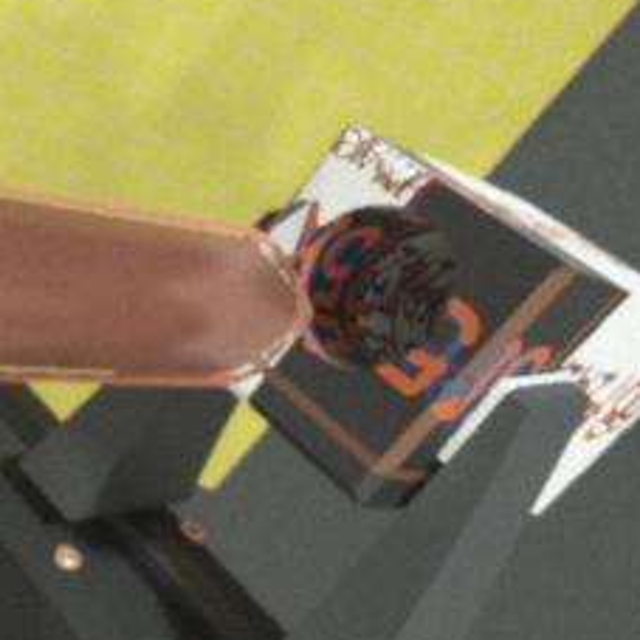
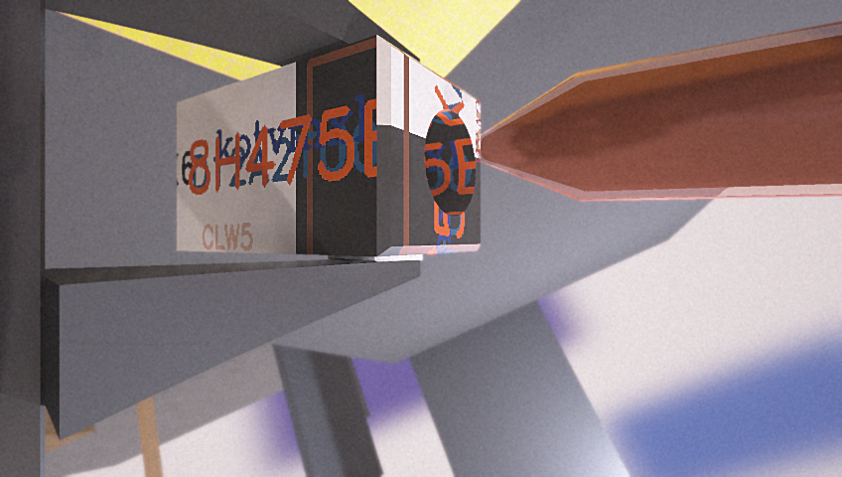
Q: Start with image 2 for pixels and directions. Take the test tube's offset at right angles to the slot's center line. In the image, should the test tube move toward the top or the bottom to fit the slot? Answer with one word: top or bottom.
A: bottom
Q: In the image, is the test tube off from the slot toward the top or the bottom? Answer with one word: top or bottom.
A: top
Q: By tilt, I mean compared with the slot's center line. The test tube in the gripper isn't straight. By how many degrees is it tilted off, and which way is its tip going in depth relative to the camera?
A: 4°, tip away from the camera
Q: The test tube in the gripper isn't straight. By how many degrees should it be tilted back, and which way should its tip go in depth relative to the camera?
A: 4°, tip toward the camera
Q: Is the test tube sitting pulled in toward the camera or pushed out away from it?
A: Pulled in toward the camera, 6 mm.
